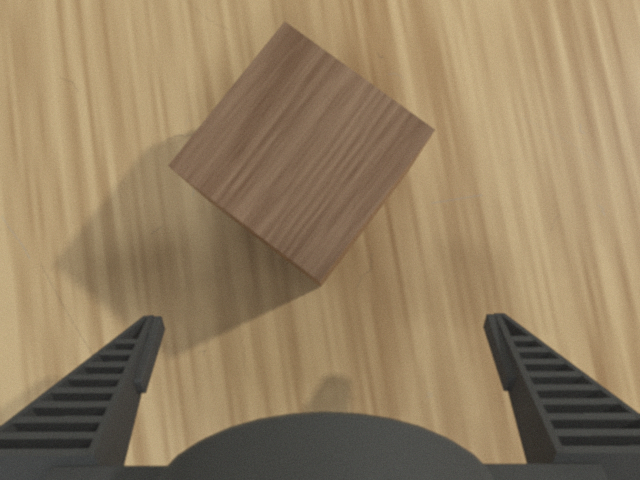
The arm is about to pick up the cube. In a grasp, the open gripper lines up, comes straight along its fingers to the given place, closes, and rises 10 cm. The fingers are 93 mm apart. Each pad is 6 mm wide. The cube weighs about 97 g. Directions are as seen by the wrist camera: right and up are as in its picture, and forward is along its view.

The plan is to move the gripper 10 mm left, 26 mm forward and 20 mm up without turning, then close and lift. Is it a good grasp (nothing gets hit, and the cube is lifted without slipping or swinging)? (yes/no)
no
